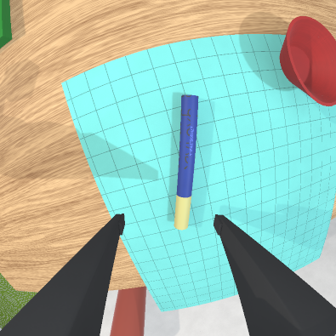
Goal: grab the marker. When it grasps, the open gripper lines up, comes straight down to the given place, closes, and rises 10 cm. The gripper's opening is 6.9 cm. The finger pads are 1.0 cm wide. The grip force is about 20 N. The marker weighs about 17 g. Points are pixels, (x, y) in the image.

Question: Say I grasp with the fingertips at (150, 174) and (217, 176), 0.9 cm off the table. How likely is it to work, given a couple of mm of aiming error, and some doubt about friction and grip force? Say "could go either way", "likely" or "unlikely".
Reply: could go either way
